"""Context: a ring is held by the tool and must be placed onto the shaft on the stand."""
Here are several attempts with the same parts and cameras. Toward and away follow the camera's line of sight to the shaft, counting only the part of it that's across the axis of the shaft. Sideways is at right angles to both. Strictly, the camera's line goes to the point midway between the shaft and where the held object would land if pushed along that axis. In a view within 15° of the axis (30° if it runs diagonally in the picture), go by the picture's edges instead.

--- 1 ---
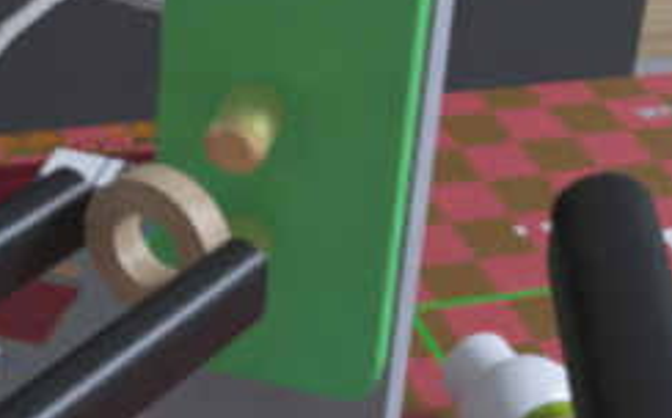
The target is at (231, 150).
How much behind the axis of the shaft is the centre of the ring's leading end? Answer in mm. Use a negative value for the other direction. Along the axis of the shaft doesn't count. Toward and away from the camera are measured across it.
-3

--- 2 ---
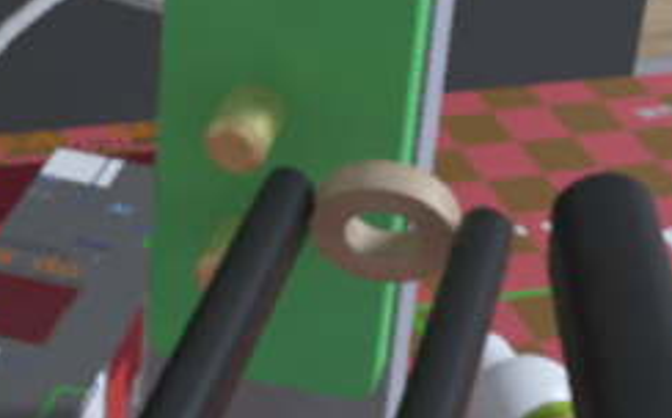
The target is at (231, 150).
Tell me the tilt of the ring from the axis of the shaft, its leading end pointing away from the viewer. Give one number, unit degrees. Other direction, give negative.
-16

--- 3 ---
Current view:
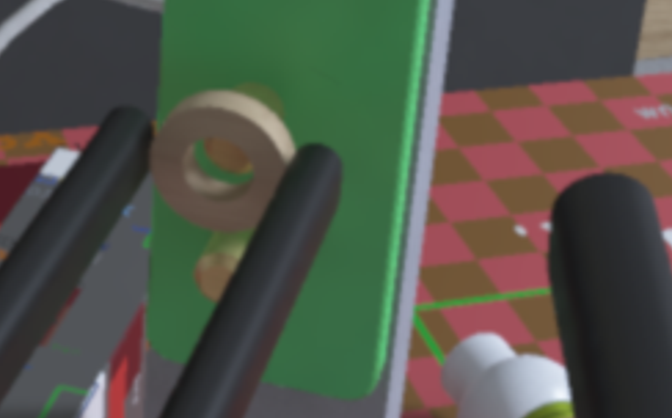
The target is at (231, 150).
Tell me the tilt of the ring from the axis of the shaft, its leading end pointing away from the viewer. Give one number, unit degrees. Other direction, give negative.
0

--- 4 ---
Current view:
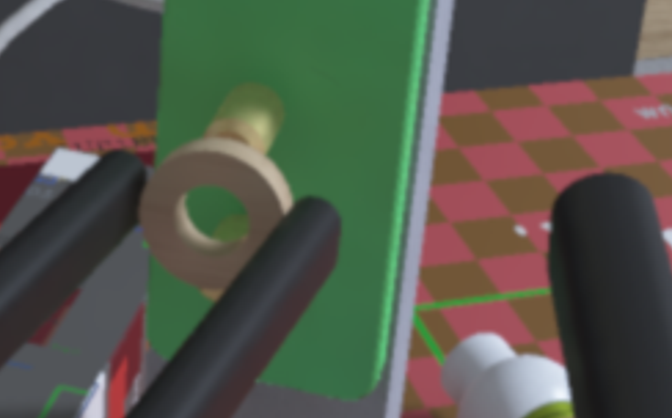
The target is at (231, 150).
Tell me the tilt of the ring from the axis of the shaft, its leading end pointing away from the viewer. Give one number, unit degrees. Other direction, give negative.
+8

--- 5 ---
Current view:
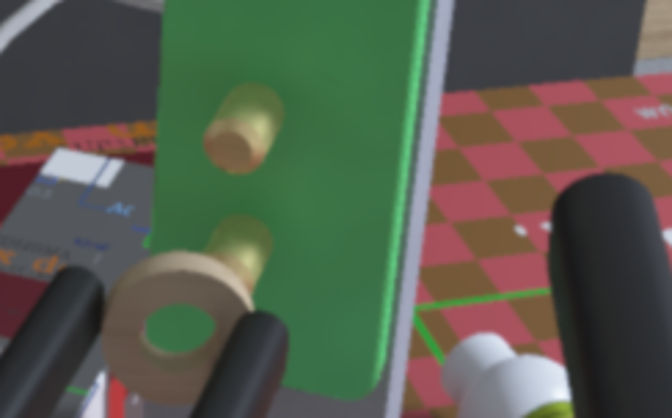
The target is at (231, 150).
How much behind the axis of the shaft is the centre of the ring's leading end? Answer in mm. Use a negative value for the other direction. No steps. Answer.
+10
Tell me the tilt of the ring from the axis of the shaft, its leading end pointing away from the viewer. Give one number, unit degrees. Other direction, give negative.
+13

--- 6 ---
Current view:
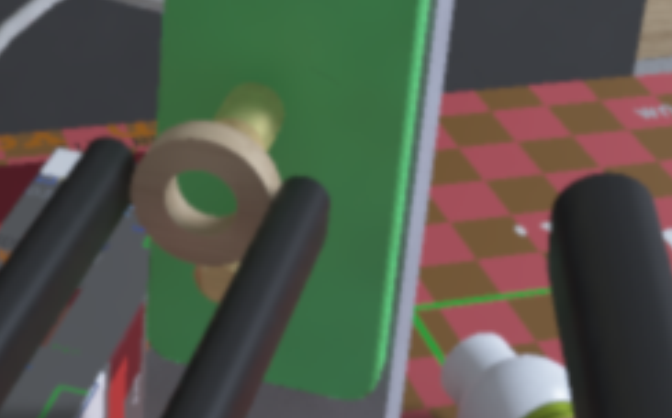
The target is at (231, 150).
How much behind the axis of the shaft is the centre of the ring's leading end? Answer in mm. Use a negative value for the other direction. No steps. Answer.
0
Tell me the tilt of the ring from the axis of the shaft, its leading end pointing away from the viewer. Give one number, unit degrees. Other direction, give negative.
0

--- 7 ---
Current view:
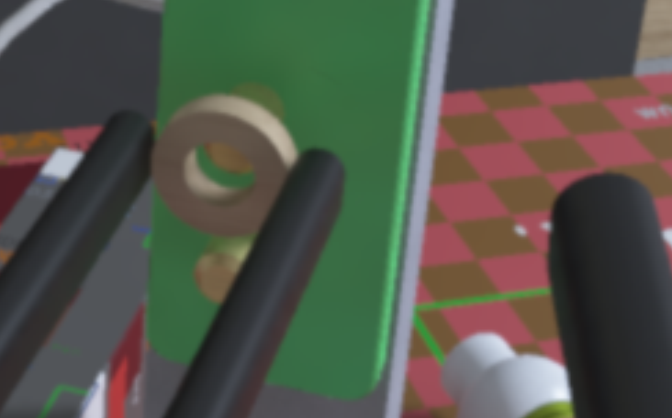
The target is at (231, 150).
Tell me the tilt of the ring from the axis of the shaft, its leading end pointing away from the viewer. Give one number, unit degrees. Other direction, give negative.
0

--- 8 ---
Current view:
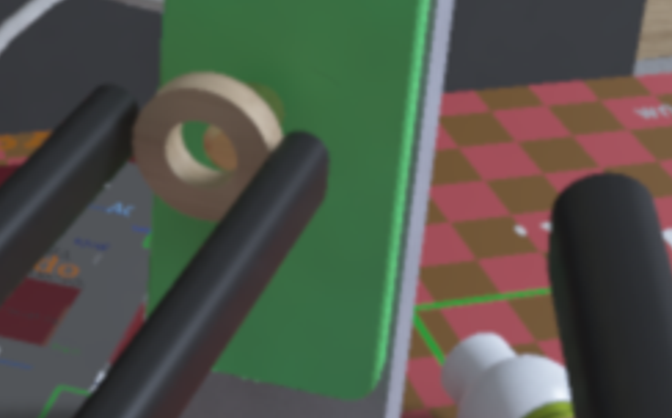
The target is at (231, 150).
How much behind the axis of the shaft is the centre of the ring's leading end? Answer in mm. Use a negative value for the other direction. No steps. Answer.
-7
